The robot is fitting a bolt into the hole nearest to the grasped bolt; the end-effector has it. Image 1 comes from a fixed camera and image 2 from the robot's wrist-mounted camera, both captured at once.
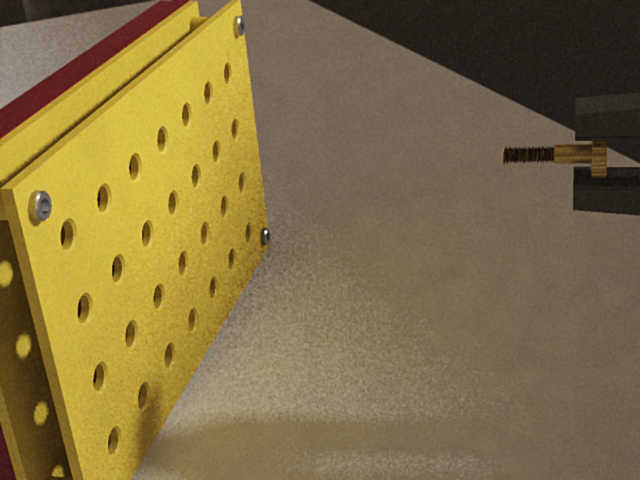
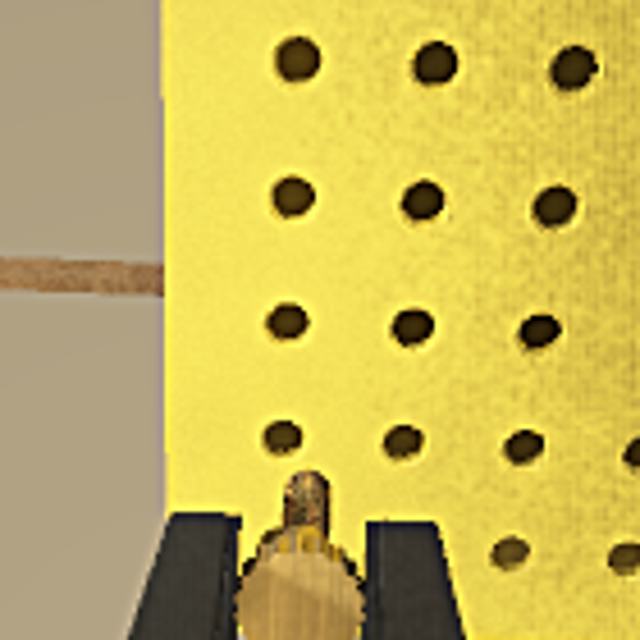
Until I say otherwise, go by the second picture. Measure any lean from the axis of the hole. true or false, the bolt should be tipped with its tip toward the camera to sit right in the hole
true
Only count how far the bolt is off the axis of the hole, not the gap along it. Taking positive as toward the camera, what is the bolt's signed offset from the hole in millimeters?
+0.6 mm
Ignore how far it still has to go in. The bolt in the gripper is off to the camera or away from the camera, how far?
To the camera, 0.6 mm.
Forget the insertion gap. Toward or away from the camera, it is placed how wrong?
Too much toward the camera
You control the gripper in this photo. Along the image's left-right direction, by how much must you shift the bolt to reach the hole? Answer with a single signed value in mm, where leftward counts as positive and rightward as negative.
+3.2 mm
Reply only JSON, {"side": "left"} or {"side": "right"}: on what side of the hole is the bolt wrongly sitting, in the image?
{"side": "right"}
